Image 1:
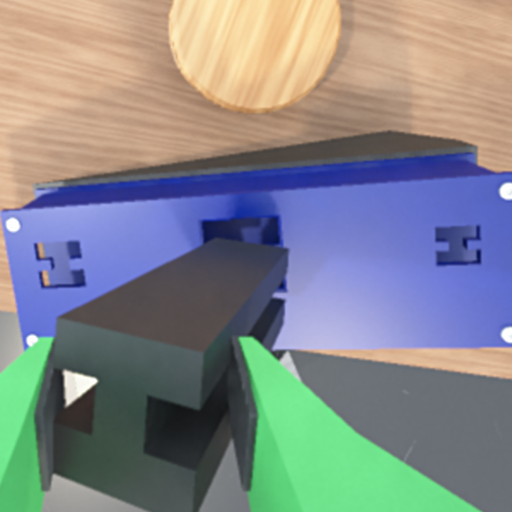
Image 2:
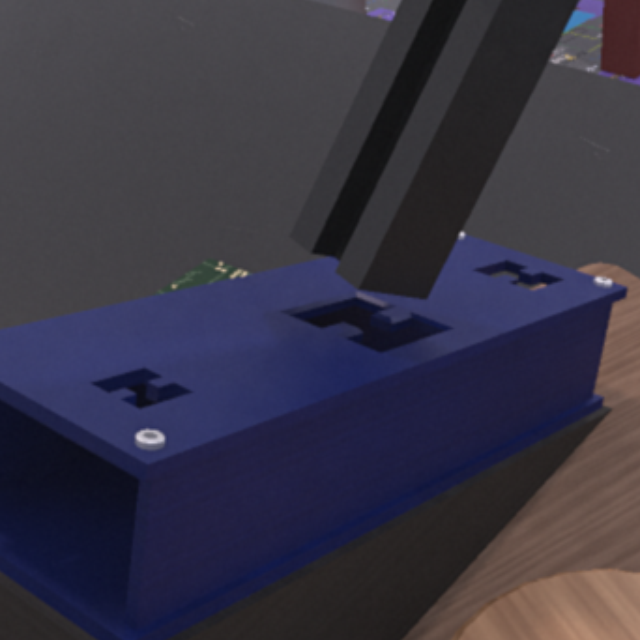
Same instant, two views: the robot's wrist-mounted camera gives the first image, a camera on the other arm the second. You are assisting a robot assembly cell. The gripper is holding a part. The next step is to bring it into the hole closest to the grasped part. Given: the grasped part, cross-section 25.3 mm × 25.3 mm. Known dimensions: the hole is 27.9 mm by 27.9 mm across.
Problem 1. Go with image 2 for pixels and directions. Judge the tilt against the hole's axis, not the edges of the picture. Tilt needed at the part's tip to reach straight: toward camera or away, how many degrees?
Away, 2°
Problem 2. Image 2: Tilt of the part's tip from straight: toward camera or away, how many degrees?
Toward, 2°
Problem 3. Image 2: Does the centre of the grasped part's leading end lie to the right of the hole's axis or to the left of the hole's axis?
left
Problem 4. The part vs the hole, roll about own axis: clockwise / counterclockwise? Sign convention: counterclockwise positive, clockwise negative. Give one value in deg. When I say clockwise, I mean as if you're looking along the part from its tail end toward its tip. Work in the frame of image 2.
-8
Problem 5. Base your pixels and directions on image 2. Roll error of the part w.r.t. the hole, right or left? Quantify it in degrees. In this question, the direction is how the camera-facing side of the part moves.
left, 8 deg
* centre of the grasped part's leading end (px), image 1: (248, 279)
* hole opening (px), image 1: (242, 256)
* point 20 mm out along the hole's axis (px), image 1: (242, 279)
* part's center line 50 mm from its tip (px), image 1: (208, 321)
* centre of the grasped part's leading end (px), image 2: (358, 268)
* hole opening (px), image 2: (367, 319)
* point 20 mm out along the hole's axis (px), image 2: (380, 239)
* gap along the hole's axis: 12.0 mm
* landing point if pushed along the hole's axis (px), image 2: (350, 316)
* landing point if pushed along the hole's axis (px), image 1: (248, 265)
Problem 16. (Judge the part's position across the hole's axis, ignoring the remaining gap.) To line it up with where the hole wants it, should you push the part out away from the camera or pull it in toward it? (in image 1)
Pull in
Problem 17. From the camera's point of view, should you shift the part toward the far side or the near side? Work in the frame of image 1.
The near side
